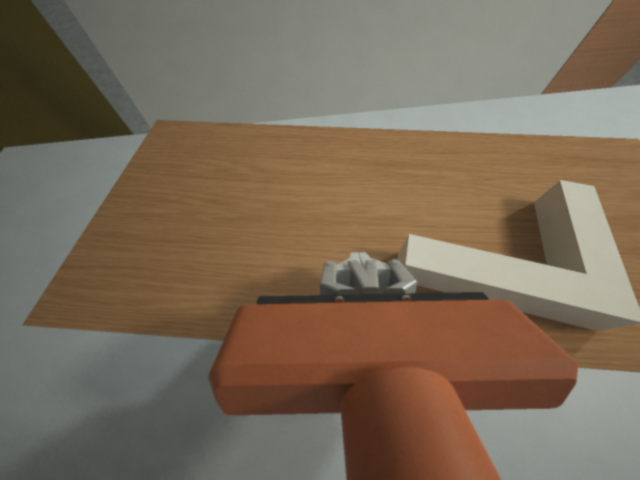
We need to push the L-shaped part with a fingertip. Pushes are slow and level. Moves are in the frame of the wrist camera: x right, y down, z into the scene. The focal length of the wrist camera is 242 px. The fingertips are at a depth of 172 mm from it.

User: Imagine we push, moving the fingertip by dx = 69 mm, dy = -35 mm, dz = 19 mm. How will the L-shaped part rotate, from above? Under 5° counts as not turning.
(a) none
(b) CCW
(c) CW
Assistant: c

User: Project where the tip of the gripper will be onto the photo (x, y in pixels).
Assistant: (440, 220)

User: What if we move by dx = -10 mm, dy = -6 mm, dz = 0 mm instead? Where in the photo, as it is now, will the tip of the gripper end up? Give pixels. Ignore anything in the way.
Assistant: (343, 257)

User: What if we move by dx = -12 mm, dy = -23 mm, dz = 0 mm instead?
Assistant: (340, 234)

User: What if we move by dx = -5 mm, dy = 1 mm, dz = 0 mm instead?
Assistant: (350, 268)

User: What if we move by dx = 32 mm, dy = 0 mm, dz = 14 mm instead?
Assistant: (396, 264)

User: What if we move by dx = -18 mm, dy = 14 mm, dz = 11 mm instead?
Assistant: (331, 283)

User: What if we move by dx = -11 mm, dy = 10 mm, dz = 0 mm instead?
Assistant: (341, 280)

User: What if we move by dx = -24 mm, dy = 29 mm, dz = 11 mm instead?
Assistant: (323, 303)
